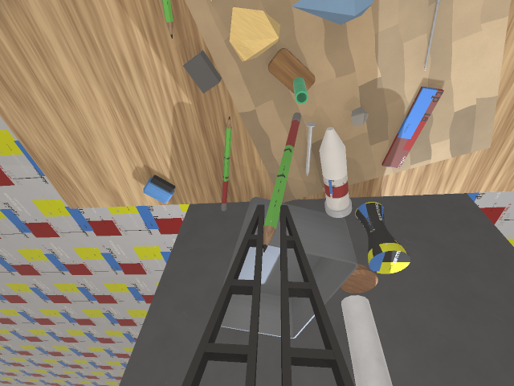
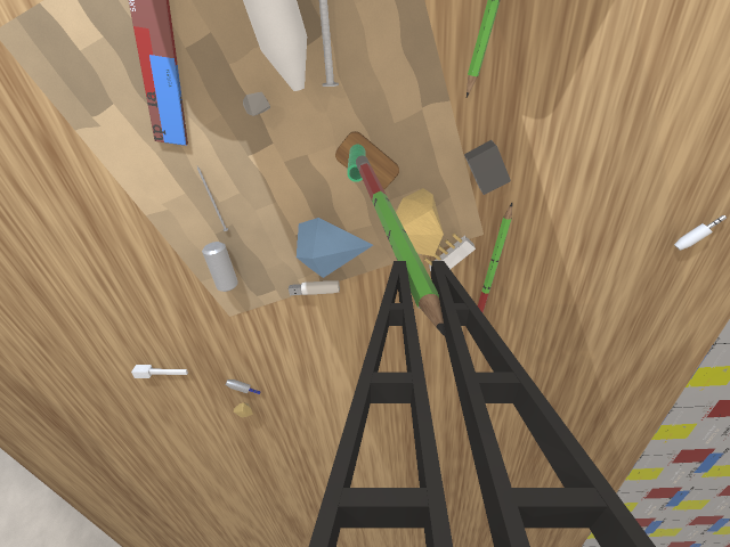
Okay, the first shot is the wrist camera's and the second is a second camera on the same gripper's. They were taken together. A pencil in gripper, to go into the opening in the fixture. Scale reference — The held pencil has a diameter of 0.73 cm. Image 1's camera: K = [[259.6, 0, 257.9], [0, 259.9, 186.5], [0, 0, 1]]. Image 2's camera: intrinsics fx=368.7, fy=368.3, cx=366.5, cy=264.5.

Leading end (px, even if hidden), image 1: [297, 115]
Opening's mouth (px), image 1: [301, 97]
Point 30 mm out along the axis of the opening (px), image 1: [304, 111]
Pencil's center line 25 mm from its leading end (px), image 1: [294, 129]
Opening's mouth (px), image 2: [356, 173]
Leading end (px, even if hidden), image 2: [361, 161]
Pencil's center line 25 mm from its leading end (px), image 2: [368, 175]
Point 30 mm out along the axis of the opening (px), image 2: [354, 192]
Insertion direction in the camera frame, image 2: [0.00, -0.57, 0.82]
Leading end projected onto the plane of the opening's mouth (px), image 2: [361, 154]
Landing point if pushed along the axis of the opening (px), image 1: [296, 110]
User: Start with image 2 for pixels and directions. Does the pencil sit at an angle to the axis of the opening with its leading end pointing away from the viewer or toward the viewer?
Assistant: Away
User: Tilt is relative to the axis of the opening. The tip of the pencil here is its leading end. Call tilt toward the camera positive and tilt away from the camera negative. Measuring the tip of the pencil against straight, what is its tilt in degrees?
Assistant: -2°
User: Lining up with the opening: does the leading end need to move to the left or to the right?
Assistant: Left
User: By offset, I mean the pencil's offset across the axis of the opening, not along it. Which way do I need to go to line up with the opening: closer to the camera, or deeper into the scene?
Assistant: Deeper into the scene.
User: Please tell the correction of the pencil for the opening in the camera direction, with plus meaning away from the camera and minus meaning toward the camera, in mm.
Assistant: +12.0 mm
